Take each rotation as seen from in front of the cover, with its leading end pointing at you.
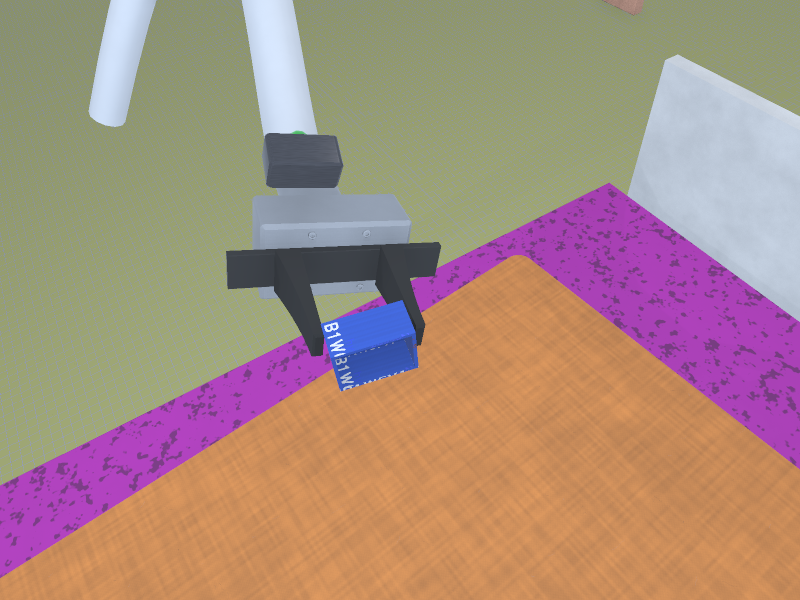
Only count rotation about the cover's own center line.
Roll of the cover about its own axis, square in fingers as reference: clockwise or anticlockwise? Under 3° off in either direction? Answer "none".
Anticlockwise
